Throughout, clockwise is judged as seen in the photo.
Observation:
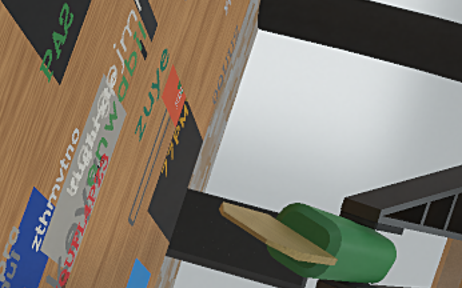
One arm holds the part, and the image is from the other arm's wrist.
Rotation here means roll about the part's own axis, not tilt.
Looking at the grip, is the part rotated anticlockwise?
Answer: No
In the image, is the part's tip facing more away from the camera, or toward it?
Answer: Toward
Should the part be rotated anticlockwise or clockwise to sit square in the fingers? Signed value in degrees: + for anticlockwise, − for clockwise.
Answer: 13
